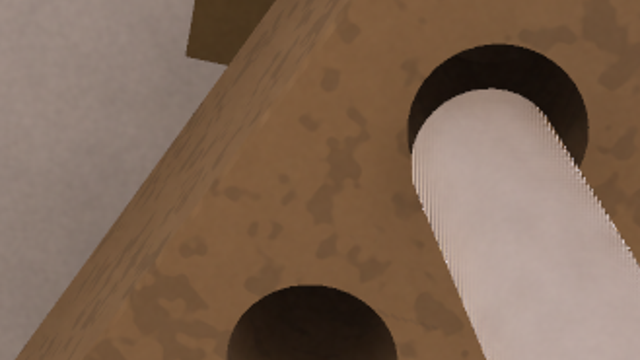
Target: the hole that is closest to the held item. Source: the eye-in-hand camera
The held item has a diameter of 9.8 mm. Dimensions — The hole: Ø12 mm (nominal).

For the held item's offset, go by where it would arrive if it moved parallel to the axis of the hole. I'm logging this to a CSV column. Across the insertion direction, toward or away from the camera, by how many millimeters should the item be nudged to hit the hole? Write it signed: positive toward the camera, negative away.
1
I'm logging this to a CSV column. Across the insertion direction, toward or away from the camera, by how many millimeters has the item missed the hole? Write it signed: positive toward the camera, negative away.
-1
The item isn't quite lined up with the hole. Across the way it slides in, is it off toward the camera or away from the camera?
away
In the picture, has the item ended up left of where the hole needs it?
Yes
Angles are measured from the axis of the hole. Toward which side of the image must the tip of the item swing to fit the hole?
Right
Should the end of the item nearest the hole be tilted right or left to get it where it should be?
right
